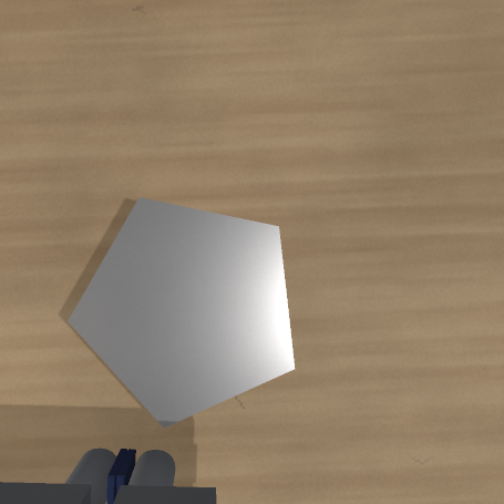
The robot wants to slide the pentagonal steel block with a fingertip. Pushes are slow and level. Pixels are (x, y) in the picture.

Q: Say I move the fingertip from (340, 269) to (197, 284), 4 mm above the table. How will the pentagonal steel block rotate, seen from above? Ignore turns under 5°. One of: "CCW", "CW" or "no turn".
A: CCW
